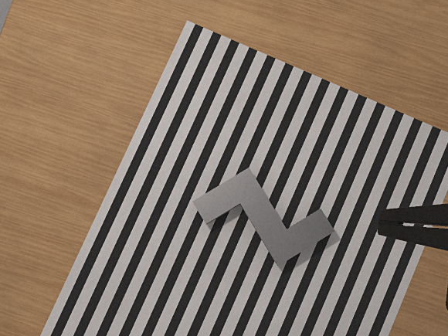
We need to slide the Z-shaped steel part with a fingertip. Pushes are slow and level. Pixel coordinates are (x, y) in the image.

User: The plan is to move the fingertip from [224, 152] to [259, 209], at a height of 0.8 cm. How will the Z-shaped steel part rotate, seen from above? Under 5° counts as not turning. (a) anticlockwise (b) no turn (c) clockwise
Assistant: b
